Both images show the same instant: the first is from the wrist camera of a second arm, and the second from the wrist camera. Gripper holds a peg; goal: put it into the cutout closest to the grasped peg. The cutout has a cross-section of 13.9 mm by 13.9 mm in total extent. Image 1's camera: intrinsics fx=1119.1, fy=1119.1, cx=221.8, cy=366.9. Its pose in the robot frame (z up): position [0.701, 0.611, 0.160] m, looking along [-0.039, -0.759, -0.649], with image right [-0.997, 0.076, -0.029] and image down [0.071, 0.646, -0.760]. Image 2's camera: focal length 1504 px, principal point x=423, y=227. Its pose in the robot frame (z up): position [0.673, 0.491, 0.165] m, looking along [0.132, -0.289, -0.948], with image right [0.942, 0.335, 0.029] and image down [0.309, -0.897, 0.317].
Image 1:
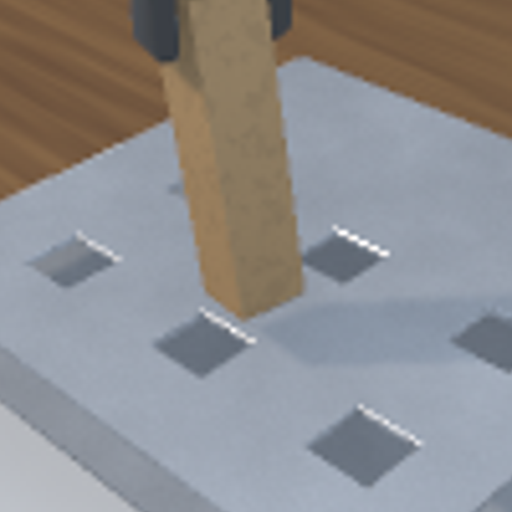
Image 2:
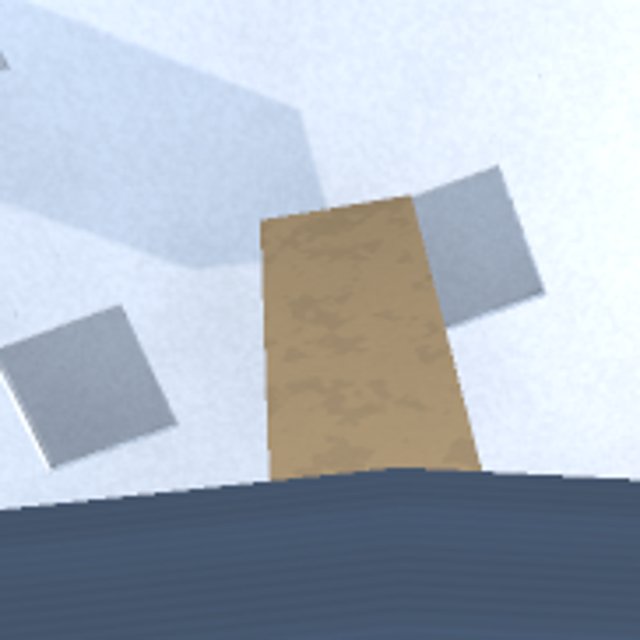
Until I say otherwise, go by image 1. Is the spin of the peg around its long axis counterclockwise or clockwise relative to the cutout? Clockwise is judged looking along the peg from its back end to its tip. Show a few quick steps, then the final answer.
Across its tip, its midline runs from x=227, y=308 to x=282, y=282
Matched to the cutout, that would run from x=231, y=310 to x=277, y=280
So it's rolled about 12° clockwise
Answer: clockwise
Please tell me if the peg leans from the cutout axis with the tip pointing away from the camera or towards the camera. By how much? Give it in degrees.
towards, 5 degrees
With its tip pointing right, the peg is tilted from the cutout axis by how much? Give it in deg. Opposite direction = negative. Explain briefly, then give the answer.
Tip at x=255, y=295
50 mm back along its center line: x=212, y=33
If it were straight, that would be at x=252, y=39
The difference has a component of 39.3 px left
At about 6.32 px/mm, that's 39.3 / 6.32 = 6.2 mm
Its back end leans asin(6.2 / 50) = 7° that way, so its tip points right
Answer: +7
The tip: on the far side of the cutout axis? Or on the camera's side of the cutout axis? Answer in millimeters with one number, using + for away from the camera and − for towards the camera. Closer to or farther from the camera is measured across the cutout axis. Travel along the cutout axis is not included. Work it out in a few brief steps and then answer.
Image 1: tip at x=255, y=295, cutout at x=202, y=343
Image 2: tip at x=347, y=270, cutout at x=453, y=255
Let g be the gap along the axis, d the offset away from image 1's camera, and s the offset to the right in image 1
s ≈ 10.2 mm
In image 1 it looks 8.4 mm out along the axis: 0.77 g + 0.63 d - 0.02 s = 8.4
In image 2 it looks 0.0 mm out along the axis: 0.34 g + 0.81 d - 0.49 s = 0.0
Solving: g = 9.3 mm, d = 2.3 mm
Answer: +2.3
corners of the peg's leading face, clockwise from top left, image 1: x=210, y=295, x=264, y=270, x=301, y=295, x=245, y=322
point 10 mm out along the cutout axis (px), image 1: x=200, y=301
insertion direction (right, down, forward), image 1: [0.03, 0.76, 0.65]
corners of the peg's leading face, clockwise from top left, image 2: x=268, y=222, x=404, y=199, x=421, y=317, x=292, y=339
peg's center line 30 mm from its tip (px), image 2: x=374, y=454
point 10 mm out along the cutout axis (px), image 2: x=459, y=292
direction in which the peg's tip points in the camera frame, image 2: [-0.11, -0.43, 0.90]
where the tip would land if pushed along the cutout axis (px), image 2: x=348, y=238
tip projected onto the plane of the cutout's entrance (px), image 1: x=255, y=334
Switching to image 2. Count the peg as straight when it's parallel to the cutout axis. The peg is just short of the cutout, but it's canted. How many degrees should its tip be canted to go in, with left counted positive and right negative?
-5°
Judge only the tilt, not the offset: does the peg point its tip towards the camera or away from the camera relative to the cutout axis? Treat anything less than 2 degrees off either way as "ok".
towards
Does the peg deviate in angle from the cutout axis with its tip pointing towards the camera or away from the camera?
towards
